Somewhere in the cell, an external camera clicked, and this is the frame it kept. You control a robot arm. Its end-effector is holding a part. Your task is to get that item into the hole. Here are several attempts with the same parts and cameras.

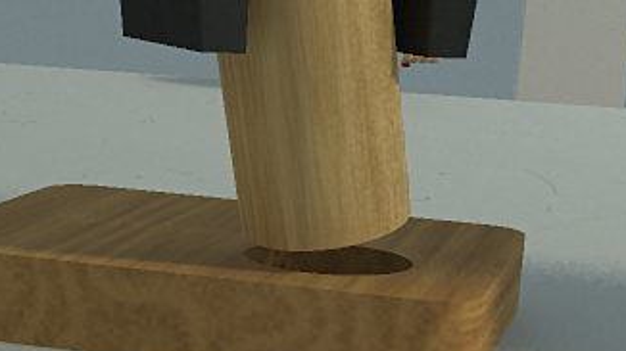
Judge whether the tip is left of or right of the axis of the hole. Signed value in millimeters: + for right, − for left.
-0.7
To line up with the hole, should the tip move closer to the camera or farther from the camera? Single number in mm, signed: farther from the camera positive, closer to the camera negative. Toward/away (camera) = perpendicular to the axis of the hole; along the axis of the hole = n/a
3.2
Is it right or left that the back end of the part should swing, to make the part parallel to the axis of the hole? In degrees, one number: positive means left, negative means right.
-10
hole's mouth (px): (328, 258)
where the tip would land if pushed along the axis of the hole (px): (323, 262)

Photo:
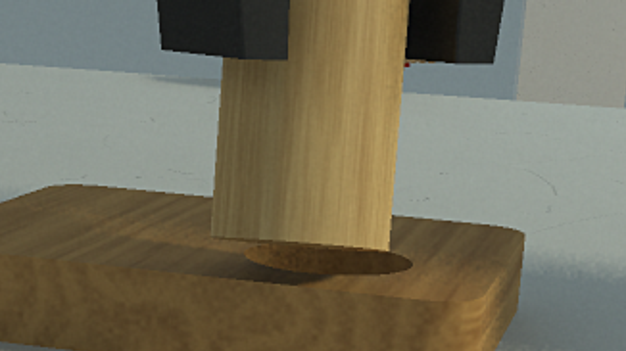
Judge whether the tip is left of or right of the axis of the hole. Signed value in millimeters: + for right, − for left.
-4.0
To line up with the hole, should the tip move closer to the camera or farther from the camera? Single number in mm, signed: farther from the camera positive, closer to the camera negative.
15.3
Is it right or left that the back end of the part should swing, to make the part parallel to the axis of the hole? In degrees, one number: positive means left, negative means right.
1
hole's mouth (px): (328, 258)
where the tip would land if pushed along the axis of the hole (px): (297, 278)

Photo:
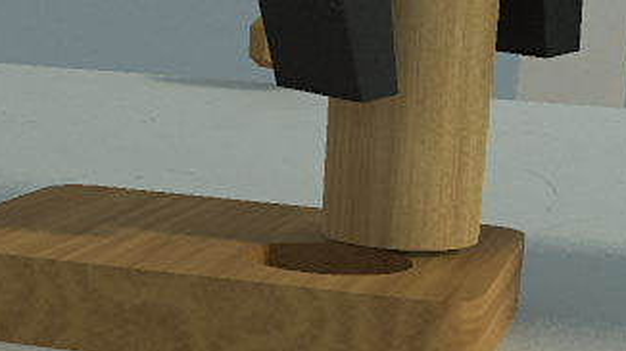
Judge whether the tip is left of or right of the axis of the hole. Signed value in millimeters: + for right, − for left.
9.7
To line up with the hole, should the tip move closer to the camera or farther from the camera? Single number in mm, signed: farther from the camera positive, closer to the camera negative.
-14.6
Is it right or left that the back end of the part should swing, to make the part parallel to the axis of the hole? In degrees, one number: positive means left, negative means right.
-1
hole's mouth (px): (328, 258)
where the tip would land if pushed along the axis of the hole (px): (398, 244)

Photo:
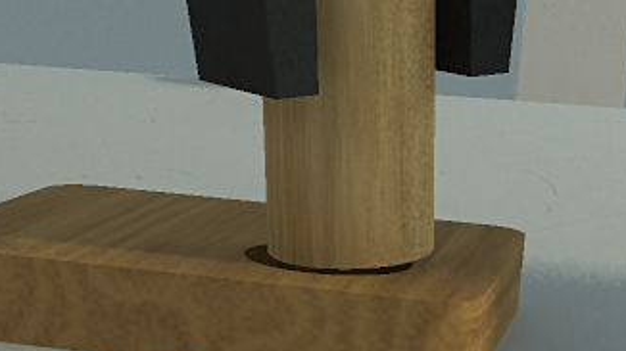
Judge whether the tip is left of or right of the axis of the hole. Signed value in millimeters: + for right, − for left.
3.0
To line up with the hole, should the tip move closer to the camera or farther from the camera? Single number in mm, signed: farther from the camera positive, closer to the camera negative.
-1.0
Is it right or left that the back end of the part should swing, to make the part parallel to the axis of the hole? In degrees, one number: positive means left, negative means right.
-5
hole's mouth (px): (328, 258)
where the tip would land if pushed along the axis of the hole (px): (350, 258)

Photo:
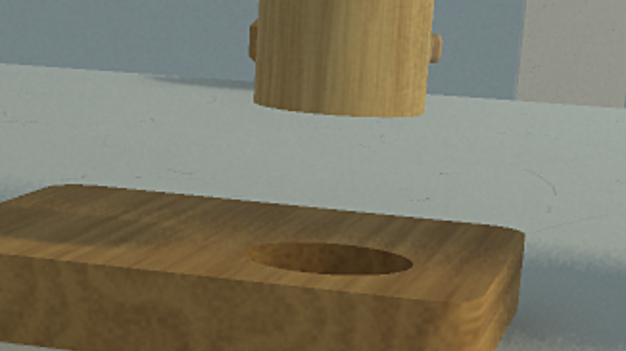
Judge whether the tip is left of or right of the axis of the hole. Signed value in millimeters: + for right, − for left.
0.0
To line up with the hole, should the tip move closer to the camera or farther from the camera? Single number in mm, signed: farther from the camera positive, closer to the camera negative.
0.0
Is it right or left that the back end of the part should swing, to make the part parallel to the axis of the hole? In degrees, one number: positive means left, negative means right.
0
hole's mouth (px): (328, 258)
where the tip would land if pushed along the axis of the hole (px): (328, 258)

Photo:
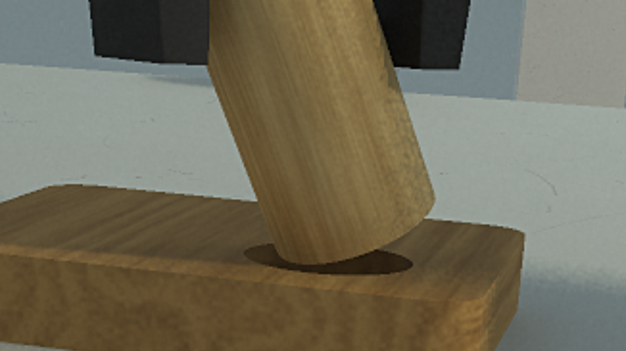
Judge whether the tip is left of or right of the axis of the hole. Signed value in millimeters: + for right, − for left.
3.3
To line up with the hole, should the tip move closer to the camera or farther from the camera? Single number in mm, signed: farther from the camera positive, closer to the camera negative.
-0.4
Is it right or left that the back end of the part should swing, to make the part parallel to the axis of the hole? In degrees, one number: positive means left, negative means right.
-22
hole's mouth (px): (328, 258)
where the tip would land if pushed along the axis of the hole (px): (352, 259)

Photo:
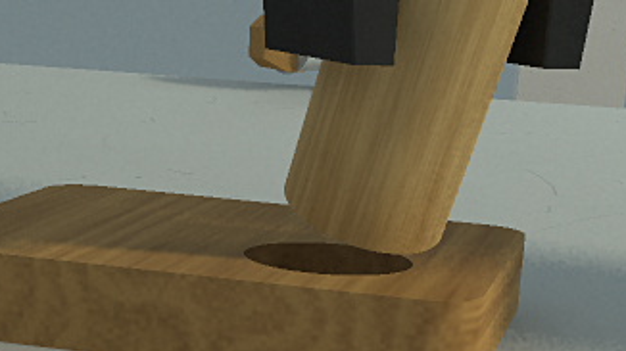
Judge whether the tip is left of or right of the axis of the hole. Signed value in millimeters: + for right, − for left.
4.3
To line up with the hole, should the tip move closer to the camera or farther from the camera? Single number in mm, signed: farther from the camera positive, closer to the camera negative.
-4.3
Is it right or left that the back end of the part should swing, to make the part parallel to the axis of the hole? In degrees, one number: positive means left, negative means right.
13
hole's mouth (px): (328, 258)
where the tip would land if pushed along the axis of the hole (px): (360, 254)

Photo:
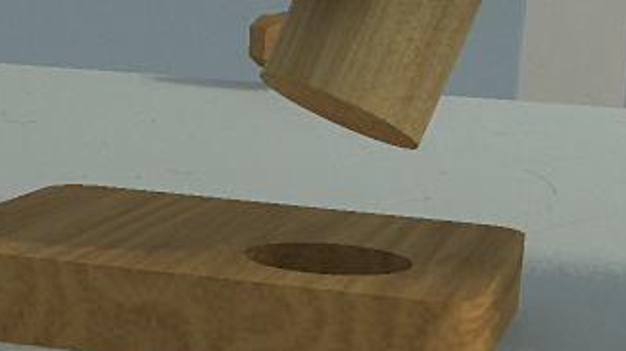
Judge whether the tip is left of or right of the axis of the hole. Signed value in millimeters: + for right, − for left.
0.0
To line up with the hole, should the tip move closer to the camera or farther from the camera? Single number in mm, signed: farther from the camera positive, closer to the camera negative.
3.3
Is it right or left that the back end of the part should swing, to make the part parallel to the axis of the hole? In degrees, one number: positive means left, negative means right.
20
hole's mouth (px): (328, 258)
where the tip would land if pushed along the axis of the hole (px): (328, 262)
